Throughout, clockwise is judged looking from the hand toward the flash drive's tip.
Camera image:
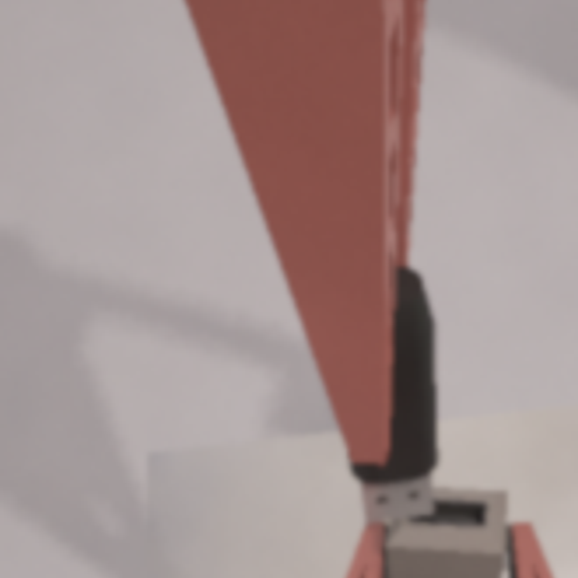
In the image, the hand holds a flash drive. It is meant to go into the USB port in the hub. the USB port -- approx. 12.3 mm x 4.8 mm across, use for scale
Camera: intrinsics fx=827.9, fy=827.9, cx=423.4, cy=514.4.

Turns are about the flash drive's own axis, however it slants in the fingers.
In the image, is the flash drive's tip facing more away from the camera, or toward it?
away
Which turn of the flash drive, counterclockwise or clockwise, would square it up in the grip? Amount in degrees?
clockwise, 15 degrees
